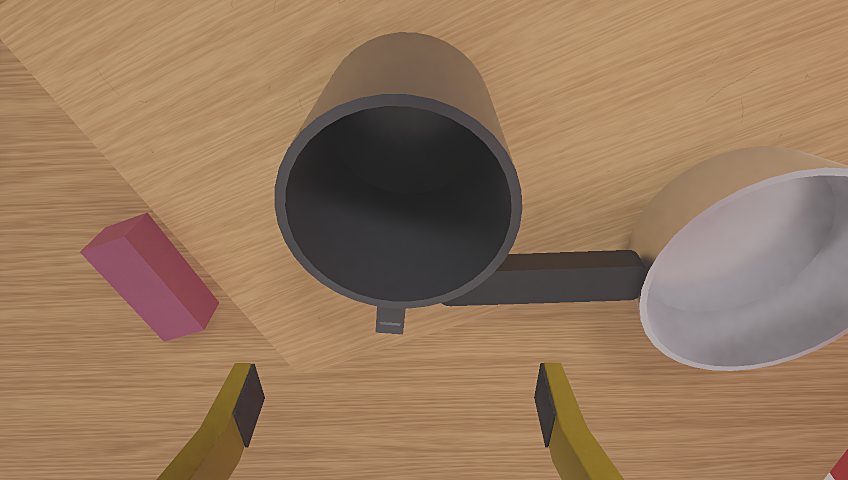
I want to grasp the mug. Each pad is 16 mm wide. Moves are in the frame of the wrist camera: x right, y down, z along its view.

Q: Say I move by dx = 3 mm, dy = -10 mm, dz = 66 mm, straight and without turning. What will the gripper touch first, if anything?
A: Nothing

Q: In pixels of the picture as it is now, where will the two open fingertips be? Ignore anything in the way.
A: (316, 316) and (508, 315)

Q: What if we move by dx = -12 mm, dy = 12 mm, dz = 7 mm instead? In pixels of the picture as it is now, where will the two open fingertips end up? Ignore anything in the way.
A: (230, 411) and (494, 411)

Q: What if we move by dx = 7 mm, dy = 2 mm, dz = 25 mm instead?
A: (301, 367) and (538, 366)

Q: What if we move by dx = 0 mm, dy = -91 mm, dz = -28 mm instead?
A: (223, 63) and (562, 60)

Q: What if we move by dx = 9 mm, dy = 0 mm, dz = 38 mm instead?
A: (317, 352) and (537, 351)

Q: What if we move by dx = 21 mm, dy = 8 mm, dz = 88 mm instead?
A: (362, 344) and (537, 344)

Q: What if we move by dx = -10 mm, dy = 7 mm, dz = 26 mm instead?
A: (258, 378) and (493, 378)

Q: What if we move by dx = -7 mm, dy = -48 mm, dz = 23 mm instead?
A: (262, 231) and (502, 230)

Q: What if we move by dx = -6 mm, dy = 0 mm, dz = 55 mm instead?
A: (290, 343) and (493, 342)
